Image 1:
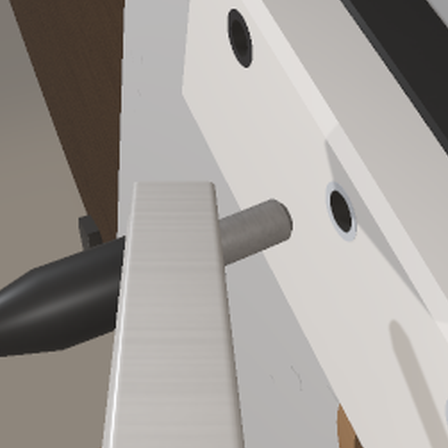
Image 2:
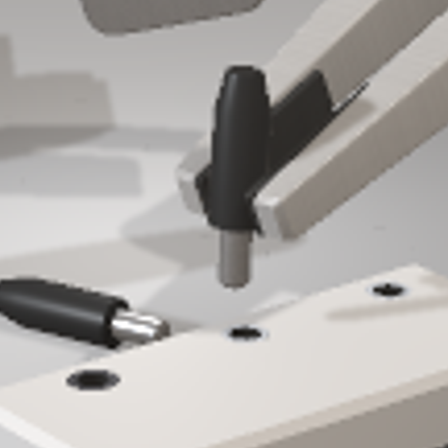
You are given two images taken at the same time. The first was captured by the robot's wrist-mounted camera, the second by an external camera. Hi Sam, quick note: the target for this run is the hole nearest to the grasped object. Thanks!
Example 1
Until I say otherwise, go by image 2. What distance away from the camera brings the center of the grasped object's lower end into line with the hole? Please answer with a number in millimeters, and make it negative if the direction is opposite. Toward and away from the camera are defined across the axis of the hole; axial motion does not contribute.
-2

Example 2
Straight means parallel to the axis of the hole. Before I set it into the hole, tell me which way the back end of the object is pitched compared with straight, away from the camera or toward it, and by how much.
Away from the camera by 4°

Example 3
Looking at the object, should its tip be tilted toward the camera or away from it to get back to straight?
away

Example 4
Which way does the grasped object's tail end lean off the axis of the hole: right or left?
Right

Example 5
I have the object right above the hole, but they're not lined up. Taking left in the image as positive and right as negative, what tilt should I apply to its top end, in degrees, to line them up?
4°
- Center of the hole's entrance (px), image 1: [340, 211]
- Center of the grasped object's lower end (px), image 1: [284, 217]
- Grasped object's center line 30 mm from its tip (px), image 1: [56, 306]
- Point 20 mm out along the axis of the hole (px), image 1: [195, 259]
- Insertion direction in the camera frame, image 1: [0.93, -0.22, 0.29]
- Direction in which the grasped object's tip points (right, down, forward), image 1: [0.90, -0.27, 0.36]
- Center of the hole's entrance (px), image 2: [245, 333]
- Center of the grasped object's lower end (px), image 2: [233, 285]
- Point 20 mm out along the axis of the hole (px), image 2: [244, 224]
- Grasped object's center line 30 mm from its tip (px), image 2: [242, 117]
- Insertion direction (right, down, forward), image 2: [0.02, 0.98, 0.20]
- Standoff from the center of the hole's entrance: 8 mm
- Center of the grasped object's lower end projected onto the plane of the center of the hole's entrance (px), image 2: [234, 330]
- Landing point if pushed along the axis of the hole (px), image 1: [343, 197]
